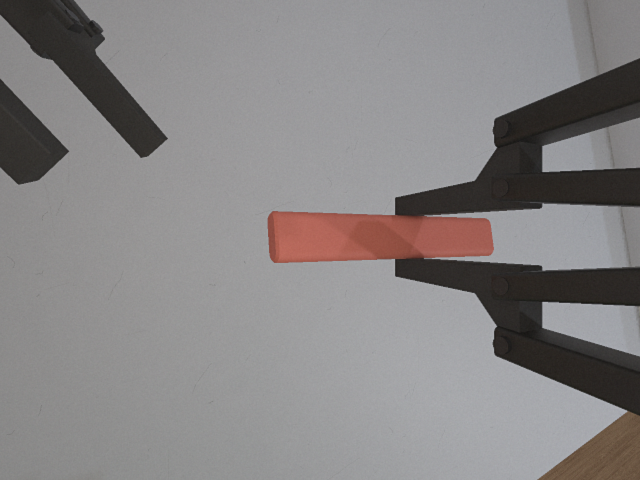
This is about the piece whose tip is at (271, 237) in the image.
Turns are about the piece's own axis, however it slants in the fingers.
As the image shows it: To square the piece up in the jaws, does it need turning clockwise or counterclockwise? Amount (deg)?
clockwise, 9°

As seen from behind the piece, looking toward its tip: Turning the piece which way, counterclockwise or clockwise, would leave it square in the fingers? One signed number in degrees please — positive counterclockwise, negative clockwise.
9

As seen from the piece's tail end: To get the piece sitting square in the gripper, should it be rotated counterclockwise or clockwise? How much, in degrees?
counterclockwise, 9°
